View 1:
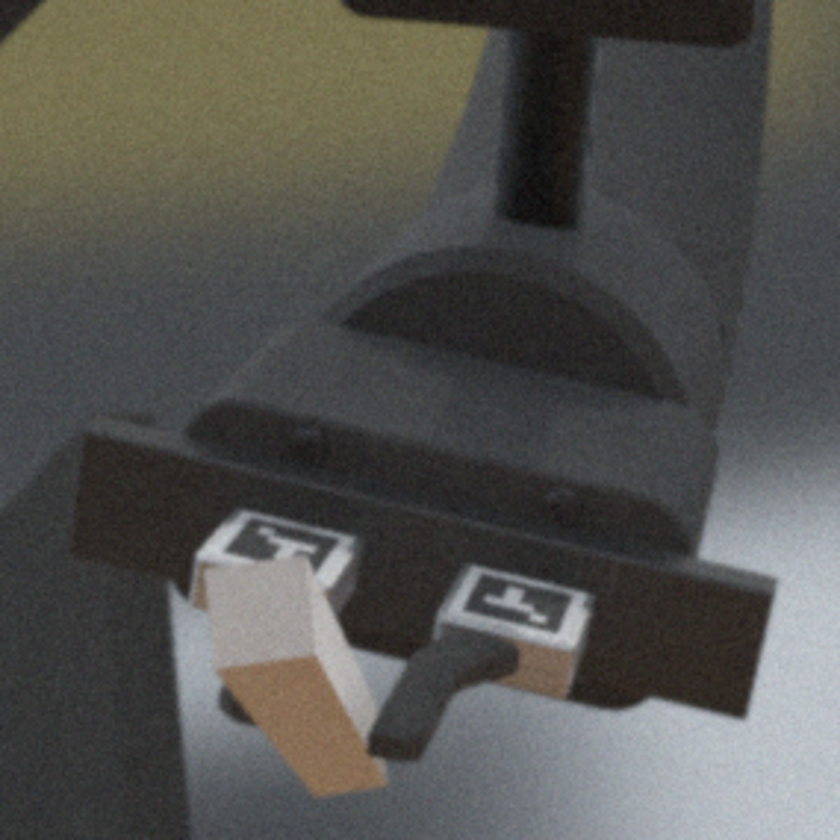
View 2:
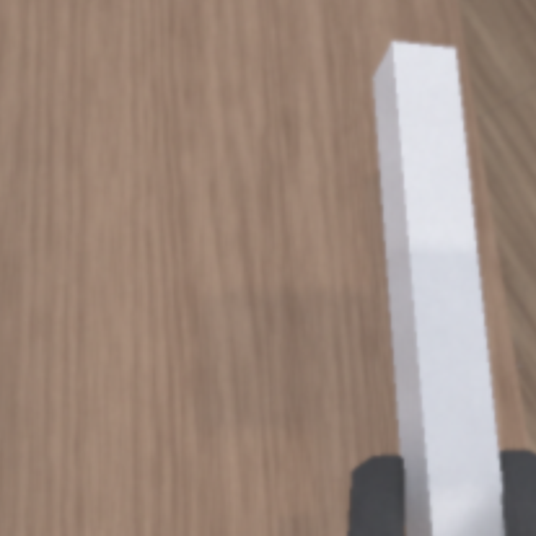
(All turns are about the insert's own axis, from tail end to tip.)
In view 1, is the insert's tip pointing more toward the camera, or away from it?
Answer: toward

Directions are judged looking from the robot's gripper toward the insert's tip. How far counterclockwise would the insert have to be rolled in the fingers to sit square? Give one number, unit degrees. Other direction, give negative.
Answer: 22
